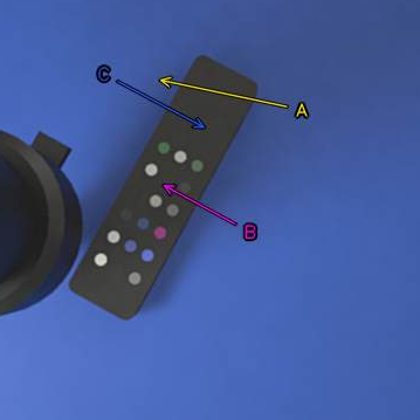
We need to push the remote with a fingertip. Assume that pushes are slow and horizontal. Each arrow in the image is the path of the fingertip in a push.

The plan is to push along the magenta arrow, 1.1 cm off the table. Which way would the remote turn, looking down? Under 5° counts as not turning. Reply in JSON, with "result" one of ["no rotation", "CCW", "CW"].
{"result": "no rotation"}
